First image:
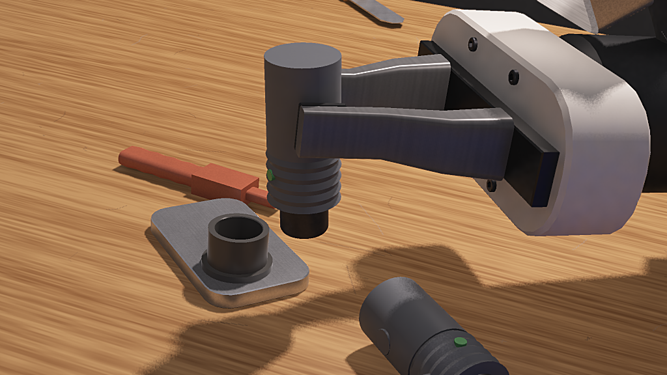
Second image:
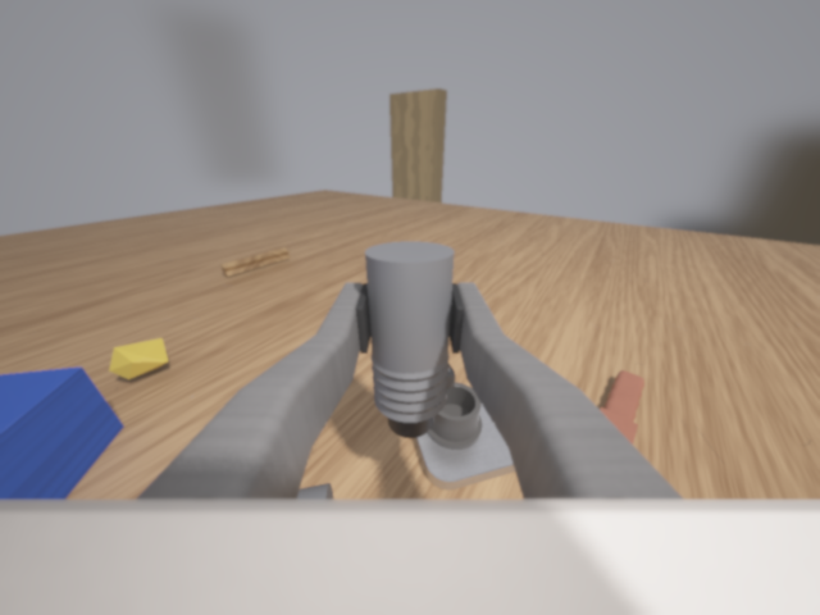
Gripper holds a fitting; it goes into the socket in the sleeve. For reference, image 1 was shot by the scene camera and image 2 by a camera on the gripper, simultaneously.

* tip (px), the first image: (304, 227)
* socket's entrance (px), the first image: (238, 227)
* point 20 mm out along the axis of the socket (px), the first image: (241, 178)
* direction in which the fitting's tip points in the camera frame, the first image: [-0.01, 0.89, 0.46]
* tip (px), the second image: (410, 420)
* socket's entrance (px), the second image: (455, 399)
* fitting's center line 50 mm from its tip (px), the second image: (409, 293)
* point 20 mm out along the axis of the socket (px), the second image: (458, 364)
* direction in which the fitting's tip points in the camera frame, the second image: [0.01, 0.91, 0.41]
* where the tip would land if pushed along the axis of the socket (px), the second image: (410, 438)
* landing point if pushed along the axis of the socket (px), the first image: (302, 251)
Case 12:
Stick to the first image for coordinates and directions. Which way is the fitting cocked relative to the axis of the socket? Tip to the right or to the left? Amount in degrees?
right, 4.6°
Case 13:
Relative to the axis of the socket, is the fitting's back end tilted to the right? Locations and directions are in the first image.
no
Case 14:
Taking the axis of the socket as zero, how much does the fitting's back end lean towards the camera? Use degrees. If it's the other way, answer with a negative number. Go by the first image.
+1.3
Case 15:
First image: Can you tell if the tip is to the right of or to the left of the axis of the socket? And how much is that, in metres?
right, 0.0232 m
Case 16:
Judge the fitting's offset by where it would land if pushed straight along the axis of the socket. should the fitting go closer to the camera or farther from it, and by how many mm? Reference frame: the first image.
farther from the camera, 14.7 mm
